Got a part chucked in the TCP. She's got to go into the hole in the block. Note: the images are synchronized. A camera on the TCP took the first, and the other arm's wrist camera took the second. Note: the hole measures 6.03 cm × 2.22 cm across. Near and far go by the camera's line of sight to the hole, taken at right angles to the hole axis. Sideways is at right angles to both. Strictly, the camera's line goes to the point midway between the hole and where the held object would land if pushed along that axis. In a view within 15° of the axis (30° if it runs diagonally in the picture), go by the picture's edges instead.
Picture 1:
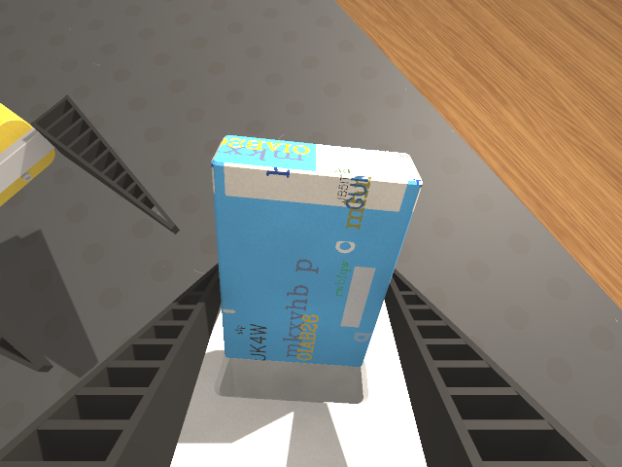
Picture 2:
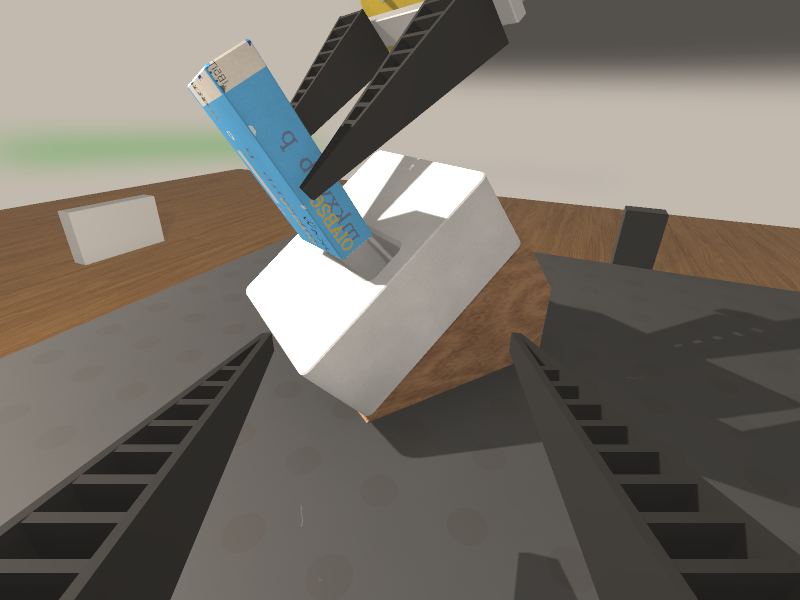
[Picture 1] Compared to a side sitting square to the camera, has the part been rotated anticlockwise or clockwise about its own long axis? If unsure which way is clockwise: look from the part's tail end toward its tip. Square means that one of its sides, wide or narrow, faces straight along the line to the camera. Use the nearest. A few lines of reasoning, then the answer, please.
Across its tip, its midline runs from (230, 338) to (358, 348)
Square to the camera, that would run from (230, 335) to (359, 351)
So it's rolled about 4° anticlockwise
Answer: anticlockwise
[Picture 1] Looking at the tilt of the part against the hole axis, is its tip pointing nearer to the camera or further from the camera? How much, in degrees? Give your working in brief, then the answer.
If it were straight, the part would be seen about 45° from end-on
It's seen about 36° from end-on
Its tail end leans 45 - 36 = 9° nearer to the camera, so its tip points further from the camera
Answer: 9° further
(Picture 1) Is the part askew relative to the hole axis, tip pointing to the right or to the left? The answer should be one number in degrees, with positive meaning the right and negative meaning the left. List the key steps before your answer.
Tip at (295, 343)
50 mm back along its center line: (306, 256)
If it were straight, that would be at (295, 242)
The difference has a component of 10.3 px to the right
At about 2.8 px/mm, that's 10.3 / 2.8 = 3.7 mm
Its tail end leans asin(3.7 / 50) = 4° that way, so its tip points to the left
Answer: -4
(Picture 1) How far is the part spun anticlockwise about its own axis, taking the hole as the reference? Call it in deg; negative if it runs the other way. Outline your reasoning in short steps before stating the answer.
Across its tip, its midline runs from (230, 338) to (358, 348)
Matched to the hole, that would run from (230, 336) to (359, 351)
So it's rolled about 3° anticlockwise
Answer: 3
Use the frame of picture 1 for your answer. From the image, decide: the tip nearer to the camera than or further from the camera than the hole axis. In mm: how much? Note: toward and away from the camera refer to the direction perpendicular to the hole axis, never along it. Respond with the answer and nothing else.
5.5 mm further
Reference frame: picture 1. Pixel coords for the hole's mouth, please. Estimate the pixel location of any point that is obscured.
(292, 374)
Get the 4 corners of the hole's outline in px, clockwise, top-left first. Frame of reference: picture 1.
(230, 350), (360, 358), (364, 401), (216, 391)
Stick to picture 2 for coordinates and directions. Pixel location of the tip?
(334, 237)
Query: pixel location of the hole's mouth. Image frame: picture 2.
(356, 245)
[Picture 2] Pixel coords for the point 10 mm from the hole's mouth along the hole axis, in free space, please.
(345, 233)
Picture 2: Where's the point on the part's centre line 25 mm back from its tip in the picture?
(306, 197)
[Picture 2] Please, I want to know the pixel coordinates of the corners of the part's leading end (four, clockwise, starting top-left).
(303, 239), (326, 219), (372, 235), (344, 260)
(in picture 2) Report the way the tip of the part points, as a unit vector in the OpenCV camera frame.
[0.46, 0.70, 0.55]
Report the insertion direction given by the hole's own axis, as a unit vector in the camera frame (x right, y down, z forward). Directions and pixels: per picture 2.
[0.53, 0.55, 0.65]
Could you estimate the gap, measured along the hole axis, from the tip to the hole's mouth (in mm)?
12.4
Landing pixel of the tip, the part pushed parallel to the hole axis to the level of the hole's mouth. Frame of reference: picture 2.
(349, 252)
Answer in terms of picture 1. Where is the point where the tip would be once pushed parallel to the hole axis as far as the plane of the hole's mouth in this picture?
(295, 364)
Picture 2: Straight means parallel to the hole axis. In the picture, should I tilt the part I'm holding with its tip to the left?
No
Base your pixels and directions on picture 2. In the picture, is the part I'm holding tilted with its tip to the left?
Yes
